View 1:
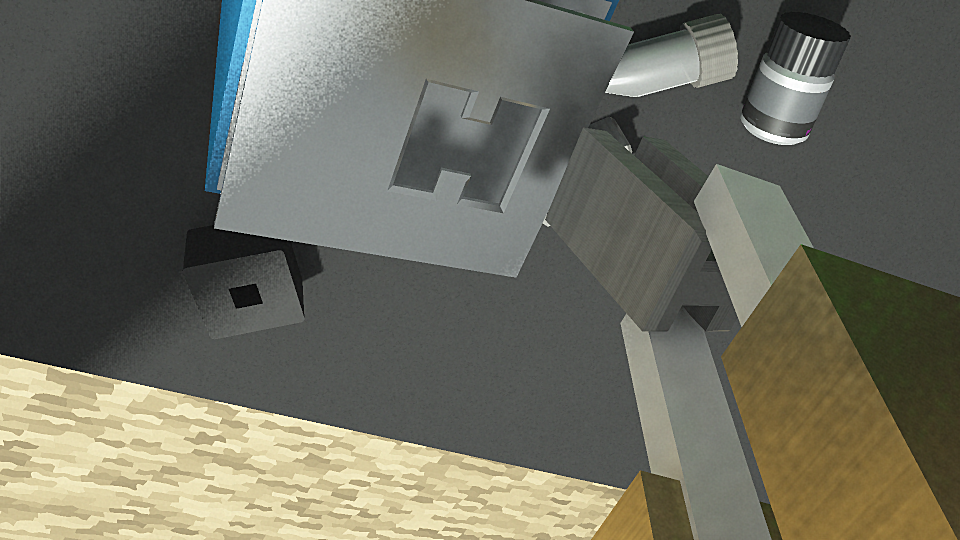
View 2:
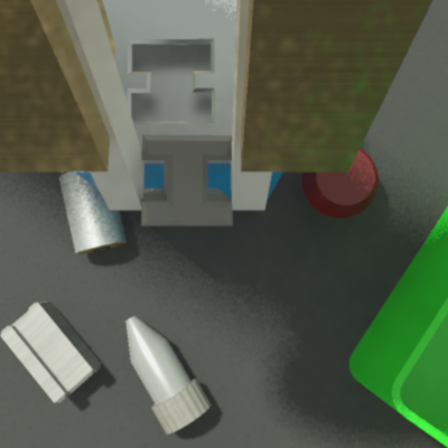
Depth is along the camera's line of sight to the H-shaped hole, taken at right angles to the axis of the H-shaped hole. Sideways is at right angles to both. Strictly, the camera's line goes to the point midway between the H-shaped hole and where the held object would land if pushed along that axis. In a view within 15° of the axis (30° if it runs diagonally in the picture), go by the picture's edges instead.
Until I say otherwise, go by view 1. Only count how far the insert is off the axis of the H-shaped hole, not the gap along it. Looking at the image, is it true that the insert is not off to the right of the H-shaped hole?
No
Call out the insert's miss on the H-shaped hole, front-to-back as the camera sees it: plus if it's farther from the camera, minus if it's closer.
+15 mm
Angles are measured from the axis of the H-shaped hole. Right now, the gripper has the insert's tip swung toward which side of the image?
Left
